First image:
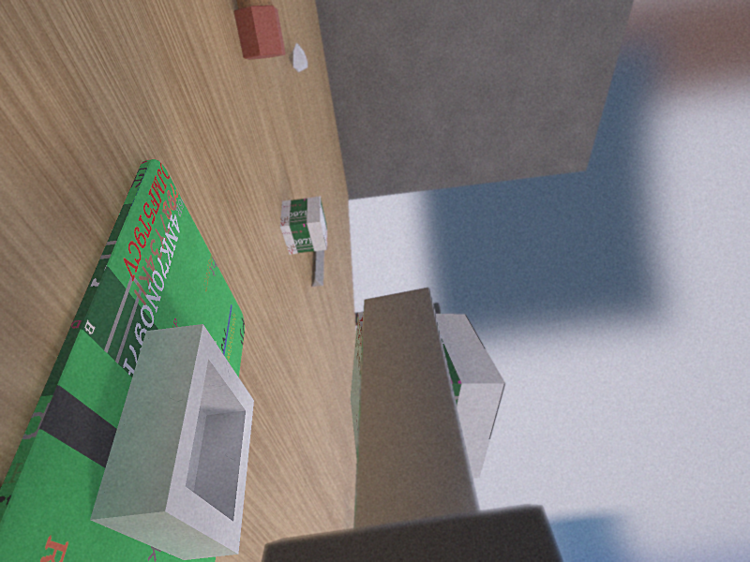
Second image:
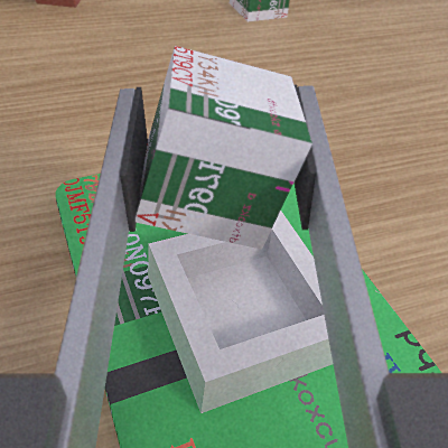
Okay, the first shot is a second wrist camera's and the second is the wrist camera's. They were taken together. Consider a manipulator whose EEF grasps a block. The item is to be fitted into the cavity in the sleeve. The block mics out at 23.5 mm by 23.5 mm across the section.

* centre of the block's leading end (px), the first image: (358, 392)
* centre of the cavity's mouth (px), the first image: (221, 441)
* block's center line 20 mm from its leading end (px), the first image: (454, 391)
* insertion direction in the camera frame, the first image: [-0.99, 0.12, 0.02]
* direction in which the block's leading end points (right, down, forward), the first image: [-0.99, -0.03, -0.15]
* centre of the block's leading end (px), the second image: (199, 194)
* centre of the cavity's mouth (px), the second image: (249, 282)
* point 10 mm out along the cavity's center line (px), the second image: (254, 255)
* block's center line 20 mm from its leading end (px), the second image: (230, 108)
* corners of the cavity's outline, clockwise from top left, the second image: (176, 254), (272, 229), (327, 313), (219, 349)
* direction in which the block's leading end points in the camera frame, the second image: [-0.28, 0.82, 0.50]
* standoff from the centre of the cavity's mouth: 33.2 mm
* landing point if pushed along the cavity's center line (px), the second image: (189, 298)
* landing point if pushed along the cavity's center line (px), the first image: (195, 411)

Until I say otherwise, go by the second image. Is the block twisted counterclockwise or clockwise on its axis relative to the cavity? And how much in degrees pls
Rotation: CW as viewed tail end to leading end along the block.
clockwise, 23 degrees

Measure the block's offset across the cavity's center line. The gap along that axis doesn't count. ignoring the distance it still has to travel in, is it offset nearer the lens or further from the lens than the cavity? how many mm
nearer the lens, 7.3 mm

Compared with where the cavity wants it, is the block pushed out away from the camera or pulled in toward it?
Pulled in

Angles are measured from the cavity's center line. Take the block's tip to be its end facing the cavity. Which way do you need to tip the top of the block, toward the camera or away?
toward

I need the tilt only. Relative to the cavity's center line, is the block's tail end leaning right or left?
right

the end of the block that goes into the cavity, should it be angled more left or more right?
right

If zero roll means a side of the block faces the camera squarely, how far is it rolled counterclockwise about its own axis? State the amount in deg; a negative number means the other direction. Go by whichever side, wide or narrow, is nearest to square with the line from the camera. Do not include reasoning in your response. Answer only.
12

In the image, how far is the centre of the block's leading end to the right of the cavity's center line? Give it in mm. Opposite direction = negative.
-13.3

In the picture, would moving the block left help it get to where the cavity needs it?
No

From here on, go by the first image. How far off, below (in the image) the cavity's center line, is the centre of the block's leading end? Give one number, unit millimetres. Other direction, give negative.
-6.8
